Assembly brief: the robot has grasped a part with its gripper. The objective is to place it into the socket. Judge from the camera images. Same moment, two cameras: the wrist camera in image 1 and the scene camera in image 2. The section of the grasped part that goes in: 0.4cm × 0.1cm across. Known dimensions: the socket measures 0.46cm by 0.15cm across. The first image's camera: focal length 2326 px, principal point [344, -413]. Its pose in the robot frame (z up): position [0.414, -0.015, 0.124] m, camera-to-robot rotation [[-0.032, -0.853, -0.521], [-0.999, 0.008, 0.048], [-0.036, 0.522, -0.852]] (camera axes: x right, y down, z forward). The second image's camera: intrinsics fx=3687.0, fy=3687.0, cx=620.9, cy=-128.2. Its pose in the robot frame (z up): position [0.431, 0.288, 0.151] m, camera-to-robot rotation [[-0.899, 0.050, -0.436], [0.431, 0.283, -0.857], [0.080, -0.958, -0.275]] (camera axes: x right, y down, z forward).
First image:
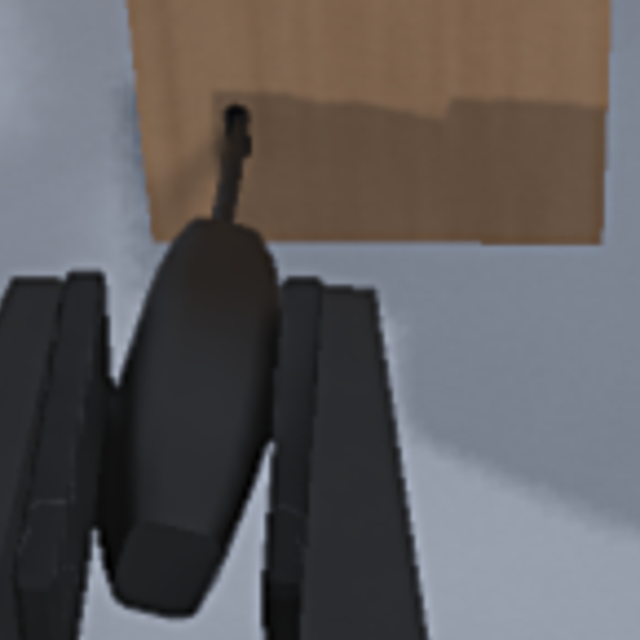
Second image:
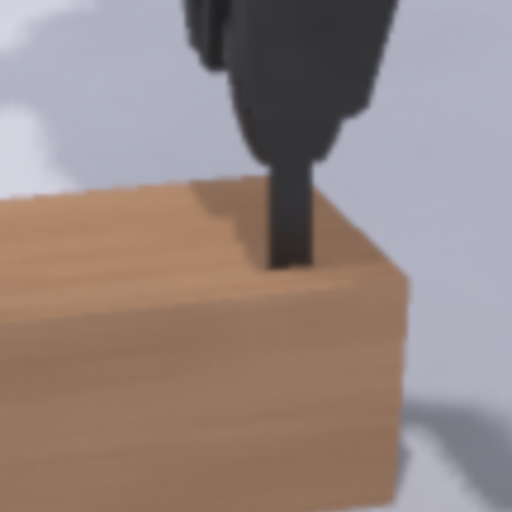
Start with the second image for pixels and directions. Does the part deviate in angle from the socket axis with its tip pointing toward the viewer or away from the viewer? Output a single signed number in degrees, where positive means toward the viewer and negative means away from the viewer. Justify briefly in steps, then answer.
If it were straight, the part would be seen about 68° from end-on
It's seen about 65° from end-on
Its tail end leans 68 - 65 = 3° toward the viewer, so its tip points away from the viewer
So: -3
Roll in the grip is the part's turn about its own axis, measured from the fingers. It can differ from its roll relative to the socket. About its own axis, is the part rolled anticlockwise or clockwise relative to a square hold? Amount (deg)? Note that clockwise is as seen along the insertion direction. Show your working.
Across its tip, its midline runs from [267, 263] to [311, 262]
Square in the fingers, that would run from [268, 266] to [310, 259]
So it's rolled about 16° clockwise
So: clockwise, 16°
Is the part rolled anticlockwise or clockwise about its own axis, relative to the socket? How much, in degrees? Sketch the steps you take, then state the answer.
Across its tip, its midline runs from [267, 263] to [311, 262]
Matched to the socket, that would run from [268, 266] to [310, 259]
So it's rolled about 18° clockwise
So: clockwise, 18°
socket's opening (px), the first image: [237, 132]
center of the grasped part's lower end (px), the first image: [236, 135]
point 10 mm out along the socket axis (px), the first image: [224, 260]
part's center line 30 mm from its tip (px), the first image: [168, 550]
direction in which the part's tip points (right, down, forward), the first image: [0.07, -0.46, 0.88]
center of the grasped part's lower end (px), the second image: [289, 262]
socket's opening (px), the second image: [289, 265]
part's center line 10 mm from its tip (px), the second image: [289, 161]
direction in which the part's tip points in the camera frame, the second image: [-0.03, 0.94, 0.33]
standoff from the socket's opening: 0.3 mm
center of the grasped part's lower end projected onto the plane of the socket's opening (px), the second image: [289, 265]
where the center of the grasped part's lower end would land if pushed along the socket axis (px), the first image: [237, 131]
